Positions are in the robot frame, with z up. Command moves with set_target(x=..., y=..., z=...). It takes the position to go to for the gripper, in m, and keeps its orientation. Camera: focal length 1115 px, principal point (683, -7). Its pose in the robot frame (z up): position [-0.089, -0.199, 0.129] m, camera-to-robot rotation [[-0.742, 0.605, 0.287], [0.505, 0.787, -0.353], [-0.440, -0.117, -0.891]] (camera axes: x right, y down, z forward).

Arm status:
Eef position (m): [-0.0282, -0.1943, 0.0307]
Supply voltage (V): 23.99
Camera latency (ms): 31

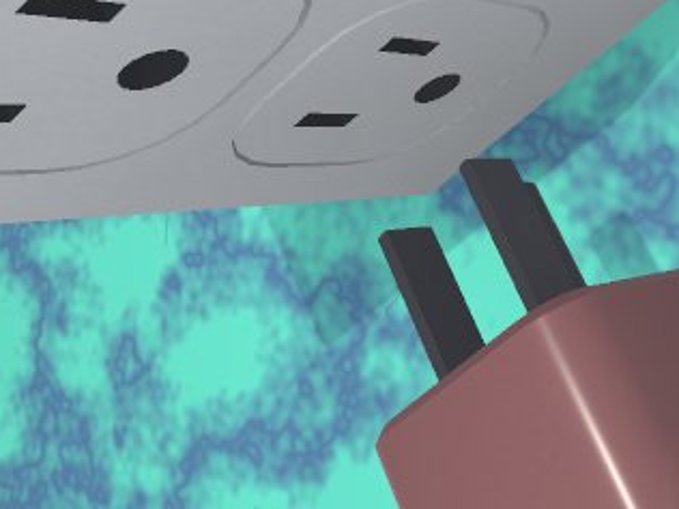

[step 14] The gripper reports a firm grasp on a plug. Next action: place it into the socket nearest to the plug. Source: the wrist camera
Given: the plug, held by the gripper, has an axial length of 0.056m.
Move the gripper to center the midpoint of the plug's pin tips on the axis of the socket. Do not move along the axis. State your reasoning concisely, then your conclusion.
Now at [-0.0282, -0.1943, 0.0307]
Move by [-0.0003, 0.0000, 0.0039]
x: -0.0282 - 0.0003 = -0.0285
y: -0.1943 + 0.0000 = -0.1943
z: 0.0307 + 0.0039 = 0.0346
Answer: set_target(x=-0.0285, y=-0.1943, z=0.0346)

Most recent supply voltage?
23.99 V

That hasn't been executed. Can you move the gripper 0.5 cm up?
set_target(x=-0.0282, y=-0.1943, z=0.0357)
